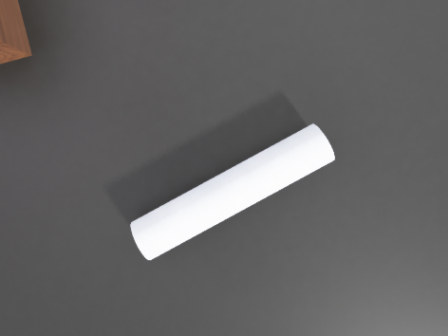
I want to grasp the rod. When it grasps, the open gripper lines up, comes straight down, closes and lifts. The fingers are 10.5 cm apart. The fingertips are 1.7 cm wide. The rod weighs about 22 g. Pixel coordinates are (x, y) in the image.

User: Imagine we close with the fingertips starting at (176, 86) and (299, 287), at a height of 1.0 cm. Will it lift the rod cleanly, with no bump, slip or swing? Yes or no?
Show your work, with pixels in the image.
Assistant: Way in: clear.
The fingers overlap it by 0.9 cm from their tips.
Width at the pads: 1.8 cm
Once gripped, the pads press on it about 5° from head-on.
Weight: about 22 g
Center of mass: (232, 191), 0.3 cm horizontally from the middle of where it's gripped
The pads can hold that.
Answer: Yes
